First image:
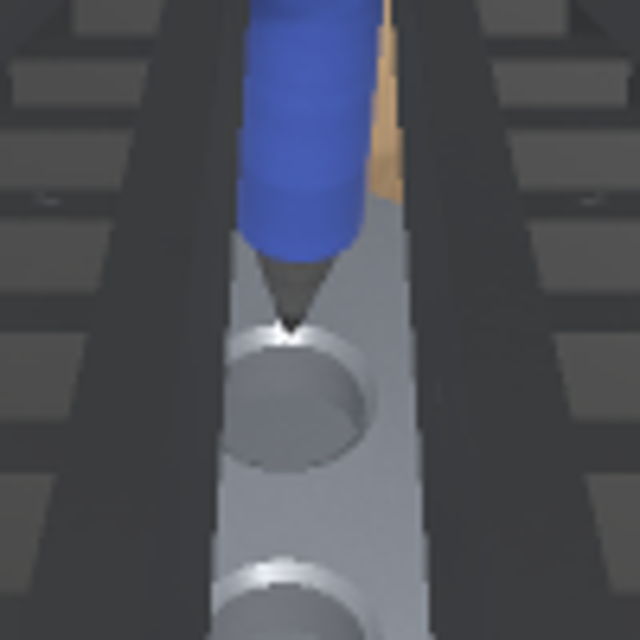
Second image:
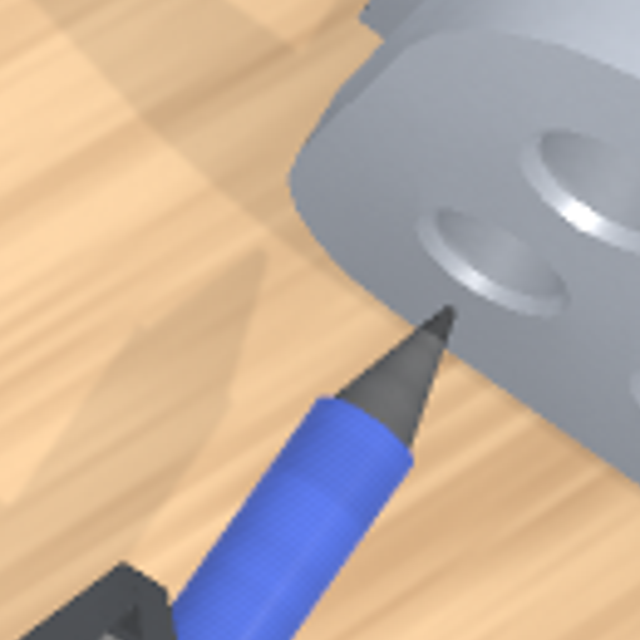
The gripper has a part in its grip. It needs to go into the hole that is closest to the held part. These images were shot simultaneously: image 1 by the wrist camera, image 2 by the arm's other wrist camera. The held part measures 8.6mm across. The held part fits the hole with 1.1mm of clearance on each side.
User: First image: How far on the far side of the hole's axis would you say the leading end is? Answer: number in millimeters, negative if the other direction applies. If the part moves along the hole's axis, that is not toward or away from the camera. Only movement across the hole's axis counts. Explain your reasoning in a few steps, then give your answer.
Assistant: The first image: leading end at [290, 330], hole at [285, 395]
The second image: leading end at [451, 309], hole at [492, 264]
Let g be the gap along the axis, d the offset away from the first image's camera, and s the offset to the right in the first image
s ≈ 0.4 mm
In the first image it looks 4.4 mm out along the axis: 0.62 g + 0.78 d = 4.4
In the second image it looks 4.3 mm out along the axis: 0.93 g + 0.37 d - 0.07 s = 4.3
Solving: g = 3.5 mm, d = 2.8 mm
=> 2.8
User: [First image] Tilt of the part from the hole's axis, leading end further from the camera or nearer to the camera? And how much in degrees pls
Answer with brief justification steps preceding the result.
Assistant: If it were straight, the part would be seen about 40° from end-on
It's seen about 41° from end-on
Its back end leans 41 - 40 = 1° further from the camera, so its leading end points nearer to the camera
=> nearer, 1°
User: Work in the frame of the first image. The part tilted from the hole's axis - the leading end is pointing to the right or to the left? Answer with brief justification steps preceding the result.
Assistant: Leading end at [290, 330]
30 mm back along its center line: [314, 2]
If it were straight, that would be at [286, 10]
The difference has a component of 27.9 px to the right
At about 16.37 px/mm, that's 27.9 / 16.37 = 1.7 mm
Its back end leans asin(1.7 / 30) = 3° that way, so its leading end points to the left
=> left
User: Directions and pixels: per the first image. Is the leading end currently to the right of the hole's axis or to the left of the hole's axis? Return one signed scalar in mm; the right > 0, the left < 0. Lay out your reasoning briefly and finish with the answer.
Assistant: Leading end at [290, 330], hole at [285, 395]
Gap along the axis ≈ 3.5 mm
Pushed straight in, it lands at [290, 363]
Its miss has a component of 5.1 px to the right
Scale that way ≈ 14.45 px/mm
Offset = 5.1 / 14.45 = 0.4 mm
=> 0.4
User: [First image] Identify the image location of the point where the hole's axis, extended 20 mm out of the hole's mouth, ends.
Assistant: [283, 196]
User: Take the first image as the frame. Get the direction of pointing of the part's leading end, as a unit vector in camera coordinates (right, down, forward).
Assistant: [-0.06, 0.77, 0.64]
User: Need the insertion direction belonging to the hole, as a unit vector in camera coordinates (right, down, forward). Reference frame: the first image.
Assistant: [0.00, 0.75, 0.66]
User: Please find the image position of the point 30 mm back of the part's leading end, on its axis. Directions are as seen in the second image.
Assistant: [221, 637]
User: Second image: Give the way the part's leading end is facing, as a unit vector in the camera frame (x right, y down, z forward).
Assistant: [0.57, -0.81, 0.13]
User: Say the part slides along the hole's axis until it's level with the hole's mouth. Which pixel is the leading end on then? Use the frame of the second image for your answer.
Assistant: [475, 270]
